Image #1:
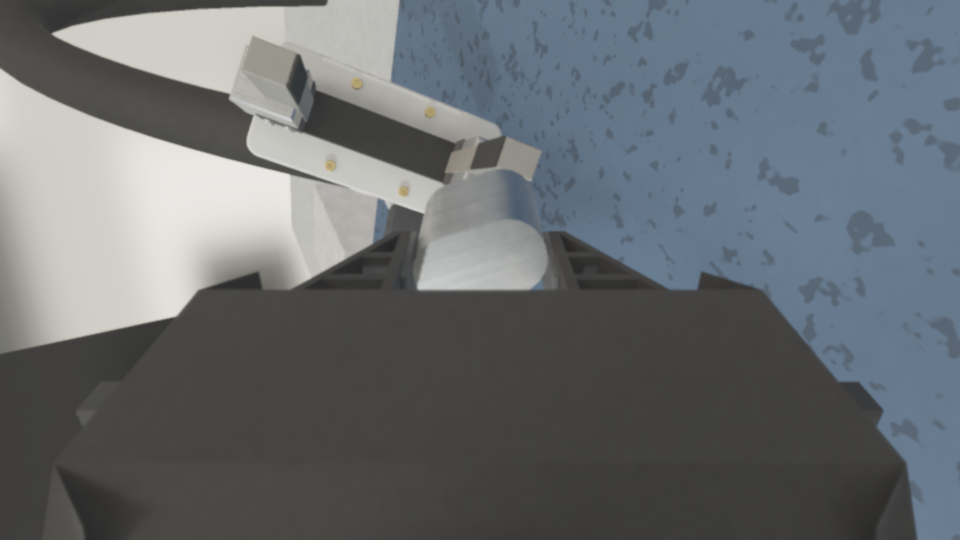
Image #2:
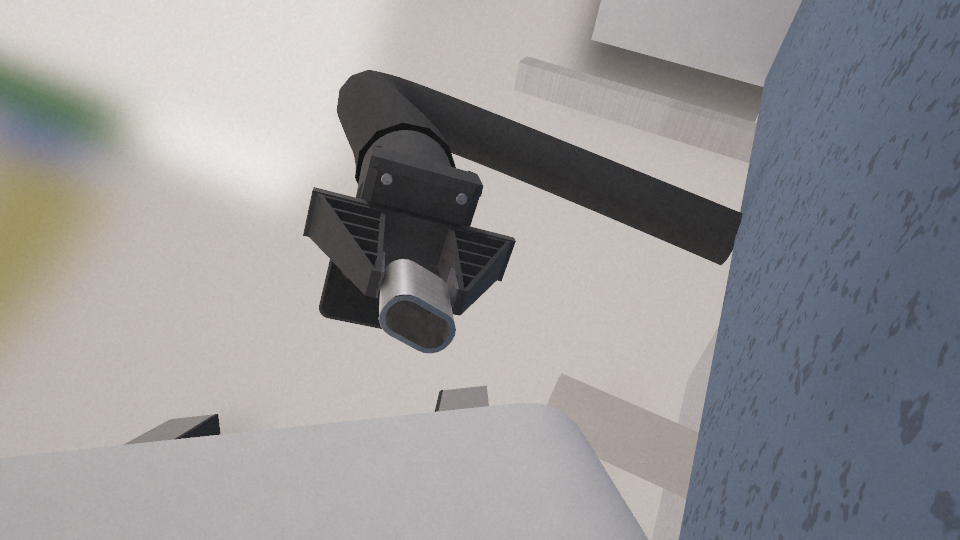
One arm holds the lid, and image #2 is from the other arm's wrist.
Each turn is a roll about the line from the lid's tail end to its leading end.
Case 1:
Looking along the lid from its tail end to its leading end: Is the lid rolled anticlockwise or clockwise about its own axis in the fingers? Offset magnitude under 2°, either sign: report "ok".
Anticlockwise
